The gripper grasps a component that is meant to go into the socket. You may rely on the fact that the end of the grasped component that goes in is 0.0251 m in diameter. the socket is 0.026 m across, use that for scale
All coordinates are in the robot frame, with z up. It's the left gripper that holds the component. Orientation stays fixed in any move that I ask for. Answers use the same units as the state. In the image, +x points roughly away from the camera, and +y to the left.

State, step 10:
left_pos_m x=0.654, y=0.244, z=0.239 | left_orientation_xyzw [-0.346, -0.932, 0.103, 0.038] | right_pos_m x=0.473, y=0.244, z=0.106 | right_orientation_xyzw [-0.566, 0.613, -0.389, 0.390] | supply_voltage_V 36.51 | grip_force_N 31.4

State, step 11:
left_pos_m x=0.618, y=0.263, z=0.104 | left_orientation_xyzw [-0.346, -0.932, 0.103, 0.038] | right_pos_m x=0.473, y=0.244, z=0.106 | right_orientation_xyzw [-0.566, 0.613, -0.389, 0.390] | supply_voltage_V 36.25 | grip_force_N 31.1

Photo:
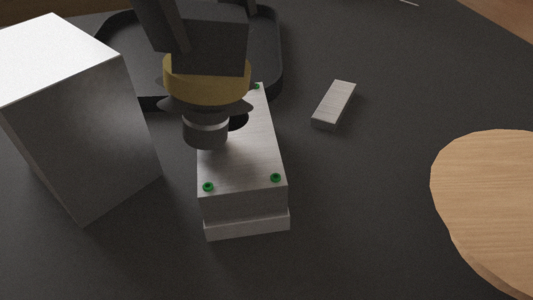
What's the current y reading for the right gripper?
0.244

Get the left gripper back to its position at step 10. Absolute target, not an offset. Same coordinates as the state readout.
x=0.654, y=0.244, z=0.239

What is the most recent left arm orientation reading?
[-0.346, -0.932, 0.103, 0.038]

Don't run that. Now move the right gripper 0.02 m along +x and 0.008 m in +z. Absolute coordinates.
x=0.493, y=0.244, z=0.114
